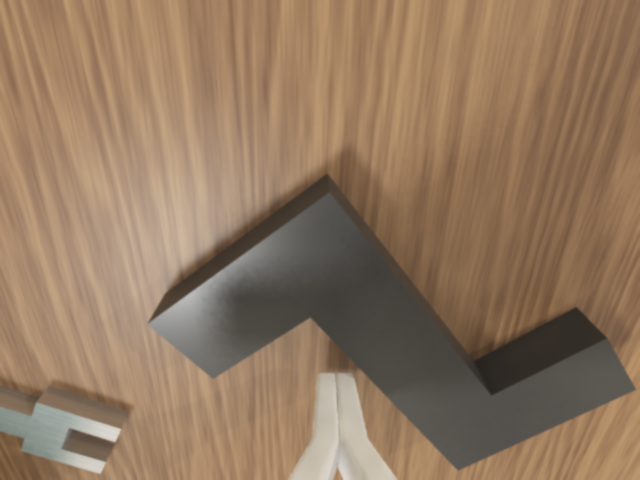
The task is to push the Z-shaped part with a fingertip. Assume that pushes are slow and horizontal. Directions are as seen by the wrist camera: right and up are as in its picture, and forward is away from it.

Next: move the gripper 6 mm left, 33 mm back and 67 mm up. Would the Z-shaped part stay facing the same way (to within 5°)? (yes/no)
no
